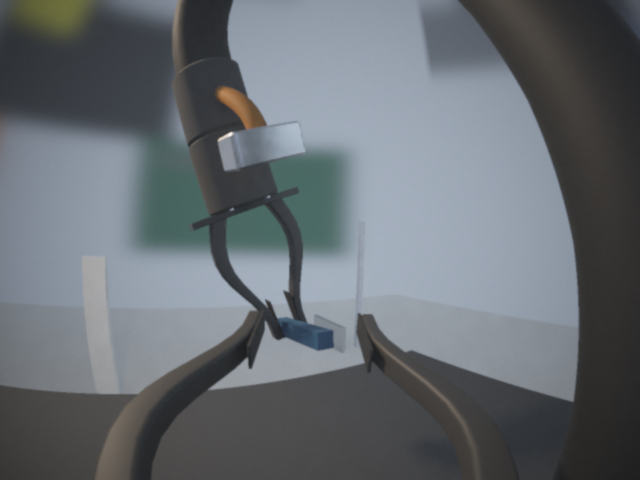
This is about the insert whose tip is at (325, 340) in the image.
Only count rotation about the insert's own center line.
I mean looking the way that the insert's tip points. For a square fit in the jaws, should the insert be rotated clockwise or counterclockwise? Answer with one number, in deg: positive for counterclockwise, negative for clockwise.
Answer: -22
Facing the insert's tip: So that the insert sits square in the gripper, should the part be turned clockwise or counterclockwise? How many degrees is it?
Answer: 22° counterclockwise
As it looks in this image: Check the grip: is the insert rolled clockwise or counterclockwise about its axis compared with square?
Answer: Clockwise
